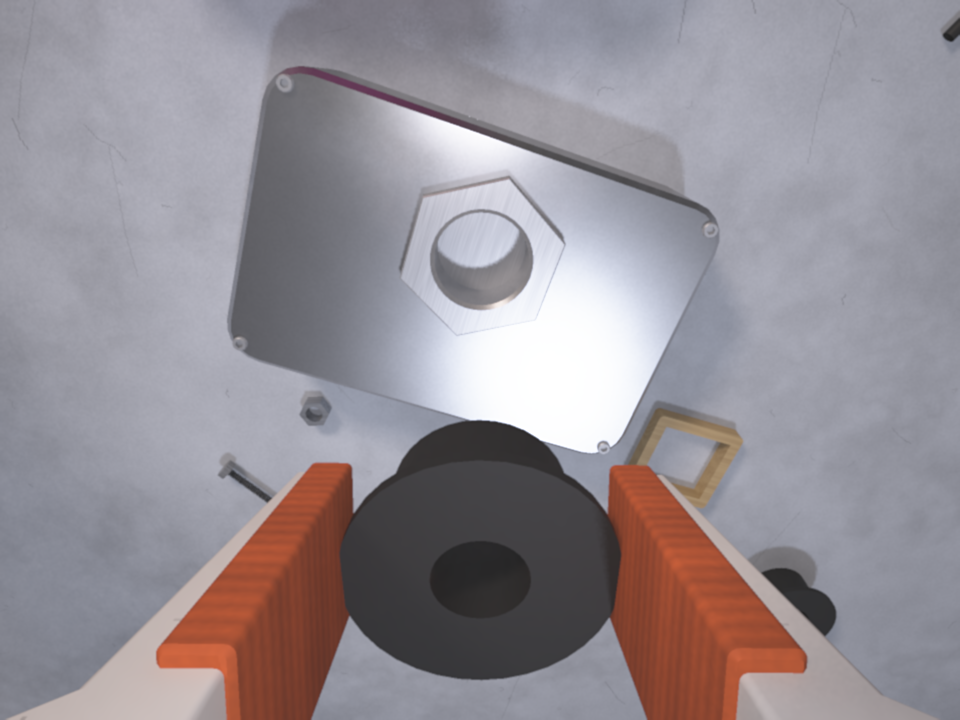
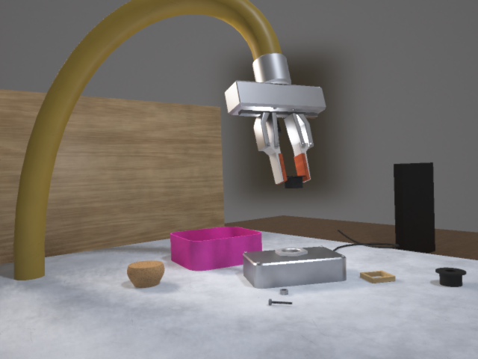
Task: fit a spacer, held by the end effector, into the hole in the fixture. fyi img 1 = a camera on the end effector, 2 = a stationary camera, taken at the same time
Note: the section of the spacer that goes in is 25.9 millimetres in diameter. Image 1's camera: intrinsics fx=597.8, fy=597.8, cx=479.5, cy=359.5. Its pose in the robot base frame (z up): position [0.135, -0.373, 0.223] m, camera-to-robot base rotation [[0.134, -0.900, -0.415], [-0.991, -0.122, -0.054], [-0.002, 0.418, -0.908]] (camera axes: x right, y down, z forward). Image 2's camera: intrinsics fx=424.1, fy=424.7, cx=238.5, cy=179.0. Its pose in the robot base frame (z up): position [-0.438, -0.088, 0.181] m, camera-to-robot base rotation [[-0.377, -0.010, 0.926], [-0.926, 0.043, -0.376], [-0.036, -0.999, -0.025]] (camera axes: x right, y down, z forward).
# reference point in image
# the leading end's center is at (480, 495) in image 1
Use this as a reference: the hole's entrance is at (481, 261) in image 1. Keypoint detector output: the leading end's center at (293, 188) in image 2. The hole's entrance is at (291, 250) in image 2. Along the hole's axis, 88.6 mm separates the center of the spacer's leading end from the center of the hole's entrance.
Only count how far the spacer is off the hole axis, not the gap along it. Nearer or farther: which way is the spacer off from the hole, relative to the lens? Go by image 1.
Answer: Farther
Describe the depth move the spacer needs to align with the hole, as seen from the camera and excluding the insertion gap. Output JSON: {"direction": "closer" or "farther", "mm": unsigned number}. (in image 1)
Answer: {"direction": "closer", "mm": 11.1}
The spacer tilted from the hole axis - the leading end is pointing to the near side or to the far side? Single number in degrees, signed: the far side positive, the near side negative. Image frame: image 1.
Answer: 1
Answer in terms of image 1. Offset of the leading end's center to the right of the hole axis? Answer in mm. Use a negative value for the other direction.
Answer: -0.3
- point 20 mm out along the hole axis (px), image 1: (481, 283)
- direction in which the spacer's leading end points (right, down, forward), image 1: [0.00, -0.41, 0.91]
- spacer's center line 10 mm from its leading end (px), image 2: (293, 180)
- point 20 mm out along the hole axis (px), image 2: (290, 236)
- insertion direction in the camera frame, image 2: [0.04, 1.00, 0.03]
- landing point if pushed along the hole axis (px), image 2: (295, 251)
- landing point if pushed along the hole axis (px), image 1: (480, 300)
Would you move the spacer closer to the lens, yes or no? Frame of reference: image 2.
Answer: No
